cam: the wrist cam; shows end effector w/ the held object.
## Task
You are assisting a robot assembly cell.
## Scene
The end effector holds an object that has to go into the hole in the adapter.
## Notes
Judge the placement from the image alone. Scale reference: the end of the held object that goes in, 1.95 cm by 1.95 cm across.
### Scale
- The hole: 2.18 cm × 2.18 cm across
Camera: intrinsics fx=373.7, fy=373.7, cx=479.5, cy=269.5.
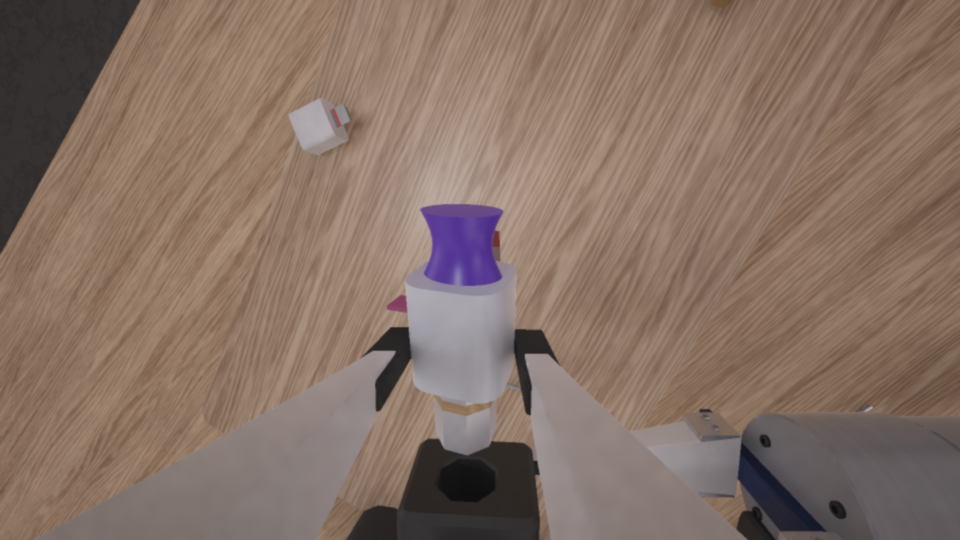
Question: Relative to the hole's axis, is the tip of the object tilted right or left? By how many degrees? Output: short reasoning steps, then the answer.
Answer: Tip at (466, 431)
50 mm back along its center line: (463, 301)
If it were straight, that would be at (465, 292)
The difference has a component of 2.5 px left
At about 3.23 px/mm, that's 2.5 / 3.23 = 0.8 mm
Its back end leans asin(0.8 / 50) = 1° that way, so its tip points right
Answer: right, 1°
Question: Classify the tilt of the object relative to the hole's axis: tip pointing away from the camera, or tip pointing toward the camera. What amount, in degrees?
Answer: away, 9°
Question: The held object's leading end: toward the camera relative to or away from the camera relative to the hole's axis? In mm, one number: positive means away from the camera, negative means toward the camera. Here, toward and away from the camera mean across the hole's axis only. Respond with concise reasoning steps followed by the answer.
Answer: Tip at (466, 431), hole at (467, 476)
Gap along the axis ≈ 25.5 mm
Pushed straight in, it lands at (466, 494)
Its miss has a component of 18.1 px toward the camera
Scale that way ≈ 2.06 px/mm
Offset = 18.1 / 2.06 = 8.8 mm
Answer: -8.8
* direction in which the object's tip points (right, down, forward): [0.00, 0.93, 0.36]
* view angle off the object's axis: 46°
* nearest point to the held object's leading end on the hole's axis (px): (467, 417)
